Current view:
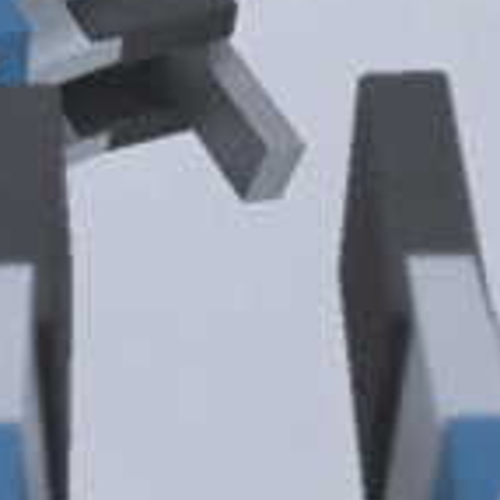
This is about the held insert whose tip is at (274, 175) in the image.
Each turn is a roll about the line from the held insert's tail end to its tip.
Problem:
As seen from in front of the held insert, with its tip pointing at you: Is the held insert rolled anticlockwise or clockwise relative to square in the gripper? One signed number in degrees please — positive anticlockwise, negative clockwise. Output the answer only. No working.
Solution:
-13
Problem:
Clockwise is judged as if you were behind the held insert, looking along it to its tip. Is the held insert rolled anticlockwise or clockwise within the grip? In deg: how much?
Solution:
13 degrees anticlockwise
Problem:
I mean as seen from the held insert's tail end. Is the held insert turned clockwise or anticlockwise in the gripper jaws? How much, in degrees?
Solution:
13 degrees anticlockwise
